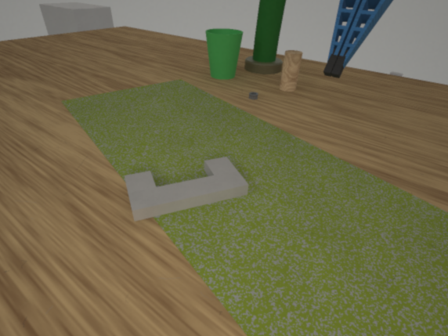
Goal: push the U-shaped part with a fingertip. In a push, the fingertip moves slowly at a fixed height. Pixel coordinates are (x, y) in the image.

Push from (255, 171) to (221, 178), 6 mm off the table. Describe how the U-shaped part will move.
It slides along with almost no turn.

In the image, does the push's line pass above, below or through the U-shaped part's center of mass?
Through it

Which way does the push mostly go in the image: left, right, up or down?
left
